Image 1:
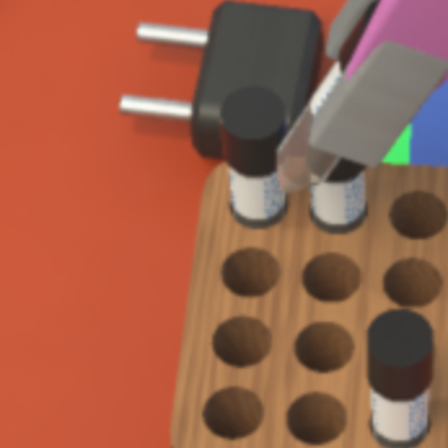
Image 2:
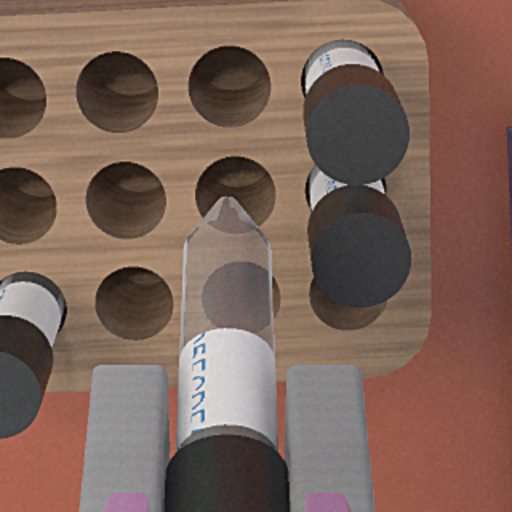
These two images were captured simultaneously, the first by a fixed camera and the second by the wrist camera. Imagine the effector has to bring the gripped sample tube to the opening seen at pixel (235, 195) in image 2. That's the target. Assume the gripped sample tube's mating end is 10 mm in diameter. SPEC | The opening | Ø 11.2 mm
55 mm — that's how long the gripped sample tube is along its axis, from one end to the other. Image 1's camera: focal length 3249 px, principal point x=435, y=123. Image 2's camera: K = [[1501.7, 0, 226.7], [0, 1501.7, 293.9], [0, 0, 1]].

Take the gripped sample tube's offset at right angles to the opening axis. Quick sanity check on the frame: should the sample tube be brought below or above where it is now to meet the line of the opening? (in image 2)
Below
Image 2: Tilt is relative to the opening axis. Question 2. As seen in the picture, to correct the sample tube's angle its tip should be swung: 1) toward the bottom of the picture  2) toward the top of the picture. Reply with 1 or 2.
1
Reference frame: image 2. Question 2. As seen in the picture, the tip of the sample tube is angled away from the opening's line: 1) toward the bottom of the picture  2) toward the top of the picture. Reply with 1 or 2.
2
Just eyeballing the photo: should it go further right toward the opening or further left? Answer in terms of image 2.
It should go further right.
